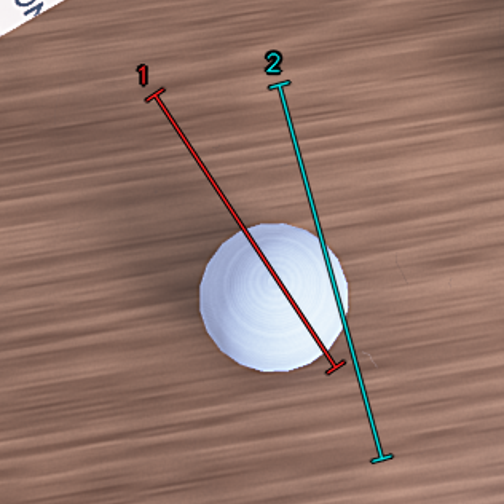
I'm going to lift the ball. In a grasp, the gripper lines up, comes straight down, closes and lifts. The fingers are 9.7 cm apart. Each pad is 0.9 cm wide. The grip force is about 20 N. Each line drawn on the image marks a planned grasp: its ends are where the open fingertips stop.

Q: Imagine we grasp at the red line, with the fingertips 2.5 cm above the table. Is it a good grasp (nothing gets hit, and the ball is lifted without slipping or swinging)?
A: Yes
